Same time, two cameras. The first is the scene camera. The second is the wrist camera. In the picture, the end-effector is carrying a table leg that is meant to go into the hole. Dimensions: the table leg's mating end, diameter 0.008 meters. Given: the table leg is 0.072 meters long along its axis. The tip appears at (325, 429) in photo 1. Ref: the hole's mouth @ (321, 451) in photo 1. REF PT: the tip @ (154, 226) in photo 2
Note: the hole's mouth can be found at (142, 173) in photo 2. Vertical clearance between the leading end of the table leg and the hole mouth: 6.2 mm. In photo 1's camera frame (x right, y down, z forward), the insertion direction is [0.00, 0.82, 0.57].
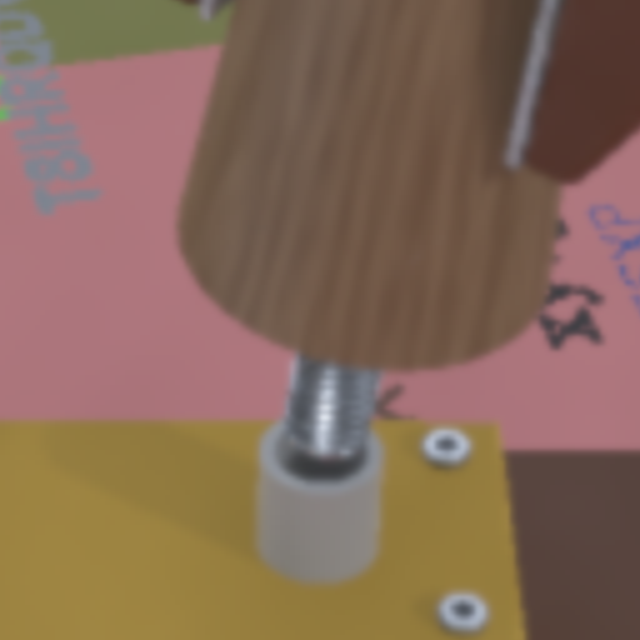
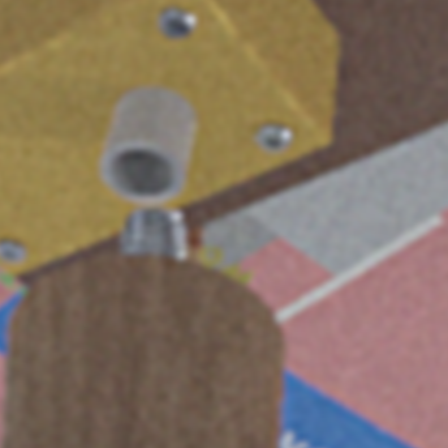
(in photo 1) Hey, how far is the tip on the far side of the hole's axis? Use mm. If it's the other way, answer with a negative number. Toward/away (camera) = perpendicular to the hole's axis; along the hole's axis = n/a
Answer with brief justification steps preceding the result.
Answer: Photo 1: tip at (325, 429), hole at (321, 451)
Photo 2: tip at (154, 226), hole at (142, 173)
Let g be the gap along the axis, d the offset away from photo 1's camera, and s the offset to the right in photo 1
s ≈ 0.3 mm
In photo 1 it looks 1.9 mm out along the axis: 0.75 g + 0.66 d = 1.9
In photo 2 it looks 6.4 mm out along the axis: 0.71 g - 0.51 d - 0.49 s = 6.4
Solving: g = 6.2 mm, d = -4.2 mm
=> -4.2
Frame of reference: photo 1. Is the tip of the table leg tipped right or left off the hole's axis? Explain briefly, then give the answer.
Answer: Tip at (325, 429)
30 mm back along its center line: (379, 167)
If it were straight, that would be at (336, 161)
The difference has a component of 42.8 px right
At about 11.84 px/mm, that's 42.8 / 11.84 = 3.6 mm
Its rear end leans asin(3.6 / 30) = 7° that way, so its tip points left
=> left
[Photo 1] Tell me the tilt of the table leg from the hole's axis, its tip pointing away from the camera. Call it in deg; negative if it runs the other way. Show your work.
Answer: If it were straight, the table leg would be seen about 49° from end-on
It's seen about 49° from end-on
Its rear end leans 49 - 49 = 0°
=> 0
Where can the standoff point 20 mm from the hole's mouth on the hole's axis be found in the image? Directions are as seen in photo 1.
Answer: (328, 279)
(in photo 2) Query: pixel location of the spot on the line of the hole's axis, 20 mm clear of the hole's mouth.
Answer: (115, 287)
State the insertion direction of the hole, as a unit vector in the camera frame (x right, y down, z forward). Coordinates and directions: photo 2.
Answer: [0.04, -0.59, 0.81]
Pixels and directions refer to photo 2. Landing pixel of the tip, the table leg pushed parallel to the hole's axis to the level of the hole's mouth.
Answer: (161, 193)
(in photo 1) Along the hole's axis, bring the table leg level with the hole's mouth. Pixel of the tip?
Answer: (322, 482)
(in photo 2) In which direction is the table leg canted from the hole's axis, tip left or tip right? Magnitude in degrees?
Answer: left, 6°
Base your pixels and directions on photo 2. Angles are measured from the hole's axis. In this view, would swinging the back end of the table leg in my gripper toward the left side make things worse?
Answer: No
